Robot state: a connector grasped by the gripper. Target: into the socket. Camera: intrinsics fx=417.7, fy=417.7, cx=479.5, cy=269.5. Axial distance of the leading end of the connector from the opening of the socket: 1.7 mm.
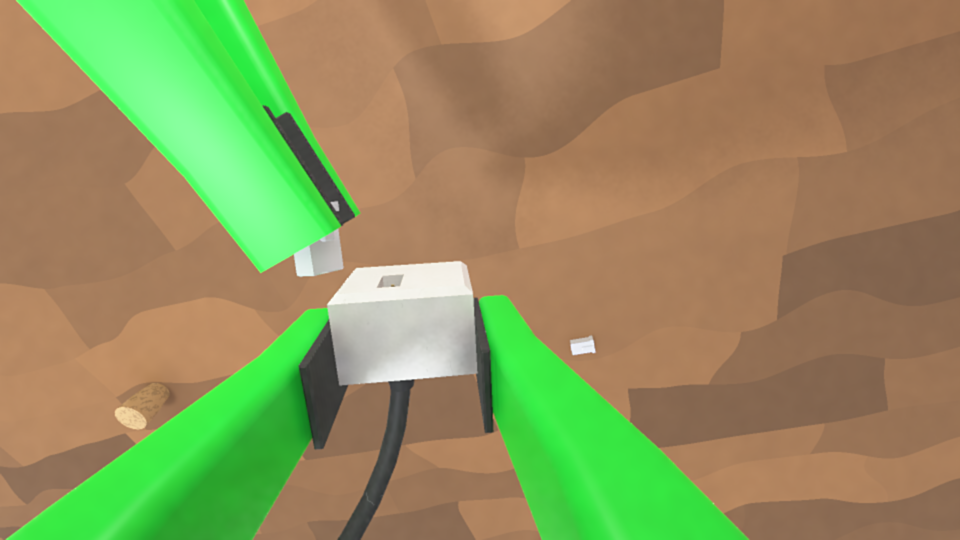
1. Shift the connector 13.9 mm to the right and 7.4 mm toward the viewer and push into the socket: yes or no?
No. Tilt the connector's tail end 7 degrees toward the viewer, pivoting on its tip. Turn it 27 degrees anticlockwise, as seen from its tail end. Then make that move, and push it straight in.

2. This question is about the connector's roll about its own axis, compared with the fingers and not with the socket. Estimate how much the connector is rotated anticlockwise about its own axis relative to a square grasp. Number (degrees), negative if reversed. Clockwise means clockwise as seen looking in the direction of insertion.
-27

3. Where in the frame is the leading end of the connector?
(321,272)

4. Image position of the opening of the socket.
(390,280)

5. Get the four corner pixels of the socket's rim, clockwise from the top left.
(382,275), (404,274), (400,286), (376,288)

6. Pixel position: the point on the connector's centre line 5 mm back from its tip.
(318,249)

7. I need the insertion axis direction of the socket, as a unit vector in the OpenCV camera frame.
[0.05, 0.96, 0.26]

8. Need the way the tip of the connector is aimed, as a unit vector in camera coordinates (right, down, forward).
[0.09, 0.99, 0.14]

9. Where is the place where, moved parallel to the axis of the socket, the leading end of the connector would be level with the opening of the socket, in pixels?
(322,280)
